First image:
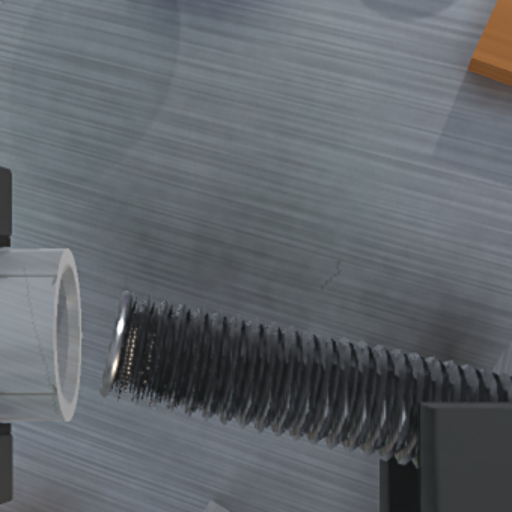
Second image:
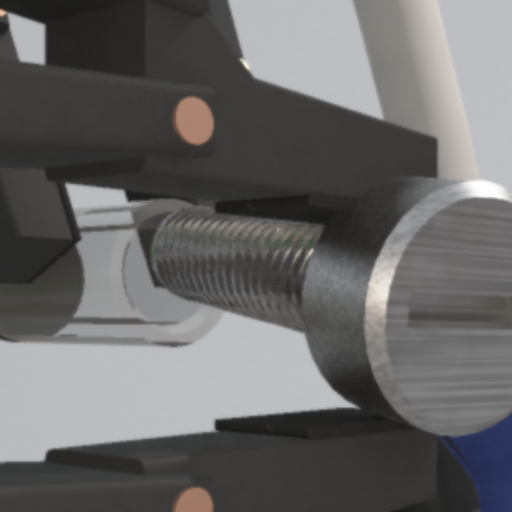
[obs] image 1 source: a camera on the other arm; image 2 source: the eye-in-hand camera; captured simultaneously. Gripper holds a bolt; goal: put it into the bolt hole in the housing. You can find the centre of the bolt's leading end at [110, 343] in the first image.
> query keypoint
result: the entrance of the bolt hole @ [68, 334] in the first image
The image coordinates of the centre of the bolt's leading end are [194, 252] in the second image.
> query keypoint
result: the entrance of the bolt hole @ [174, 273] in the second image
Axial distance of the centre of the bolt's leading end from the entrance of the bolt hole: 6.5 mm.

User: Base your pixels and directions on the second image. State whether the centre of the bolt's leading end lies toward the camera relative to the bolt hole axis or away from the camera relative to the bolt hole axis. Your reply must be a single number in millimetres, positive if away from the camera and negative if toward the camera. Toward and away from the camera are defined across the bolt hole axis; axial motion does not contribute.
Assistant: -1.0
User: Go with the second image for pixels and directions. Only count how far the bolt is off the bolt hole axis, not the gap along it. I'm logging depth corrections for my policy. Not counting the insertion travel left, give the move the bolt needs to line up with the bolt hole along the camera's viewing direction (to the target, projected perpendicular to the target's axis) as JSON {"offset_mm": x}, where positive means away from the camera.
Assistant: {"offset_mm": 1.0}
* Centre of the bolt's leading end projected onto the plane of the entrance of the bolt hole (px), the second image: [168, 254]
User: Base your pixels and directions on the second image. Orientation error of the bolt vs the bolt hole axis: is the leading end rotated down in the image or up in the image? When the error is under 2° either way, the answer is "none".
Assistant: Up
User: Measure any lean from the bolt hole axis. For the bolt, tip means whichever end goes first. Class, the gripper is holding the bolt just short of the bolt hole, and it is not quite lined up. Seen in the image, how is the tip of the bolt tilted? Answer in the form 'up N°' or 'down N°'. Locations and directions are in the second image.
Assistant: up 7°
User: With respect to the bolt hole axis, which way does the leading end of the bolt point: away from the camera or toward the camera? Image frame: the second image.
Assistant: Away
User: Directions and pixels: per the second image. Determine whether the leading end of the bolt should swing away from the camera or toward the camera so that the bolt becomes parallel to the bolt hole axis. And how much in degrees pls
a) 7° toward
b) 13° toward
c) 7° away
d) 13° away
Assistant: b
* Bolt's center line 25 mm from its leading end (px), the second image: [272, 269]
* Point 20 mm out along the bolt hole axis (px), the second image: [256, 270]
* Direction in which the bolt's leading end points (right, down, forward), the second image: [-0.69, -0.15, 0.71]
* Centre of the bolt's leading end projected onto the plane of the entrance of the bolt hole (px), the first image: [65, 343]
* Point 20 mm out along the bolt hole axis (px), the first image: [207, 334]
